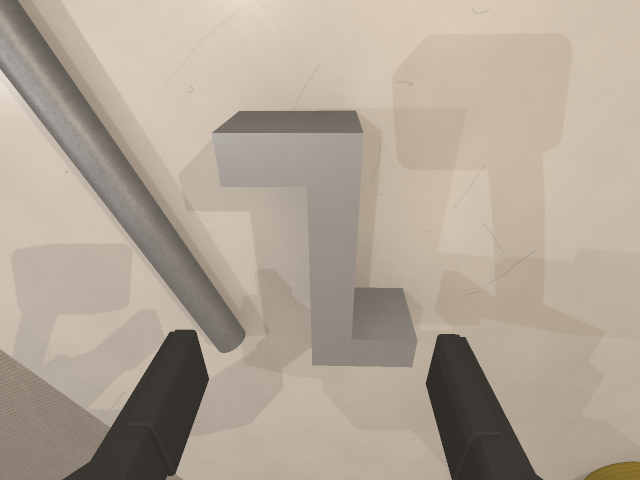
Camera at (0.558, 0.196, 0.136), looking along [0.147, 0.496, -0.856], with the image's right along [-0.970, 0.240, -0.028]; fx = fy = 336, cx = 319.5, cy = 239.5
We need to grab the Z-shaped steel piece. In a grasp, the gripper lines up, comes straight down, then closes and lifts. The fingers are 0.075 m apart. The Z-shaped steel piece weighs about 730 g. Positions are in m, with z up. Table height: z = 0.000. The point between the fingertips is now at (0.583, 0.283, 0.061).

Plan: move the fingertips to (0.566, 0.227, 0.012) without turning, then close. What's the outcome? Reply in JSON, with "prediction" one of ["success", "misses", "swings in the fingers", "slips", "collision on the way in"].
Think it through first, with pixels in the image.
Open fingertips: (228, 139) and (434, 139)
Their height above the table: 0.012 m
Way in: clear.
The fingers overlap it by 0.023 m from their tips.
Width at the pads: 0.046 m
Once gripped, the pads press on it head-on.
Weight: about 730 g
Center of mass: (332, 248), 0.046 m horizontally from the middle of where it's gripped
That's more twist than the pads can resist.
Answer: {"prediction": "swings in the fingers"}
